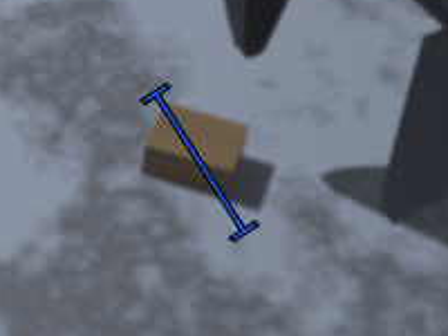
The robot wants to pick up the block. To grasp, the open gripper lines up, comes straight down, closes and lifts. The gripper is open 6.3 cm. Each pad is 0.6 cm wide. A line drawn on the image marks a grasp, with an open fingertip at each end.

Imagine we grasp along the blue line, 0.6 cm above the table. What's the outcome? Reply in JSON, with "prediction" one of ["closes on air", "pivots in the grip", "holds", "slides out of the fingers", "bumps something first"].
{"prediction": "holds"}
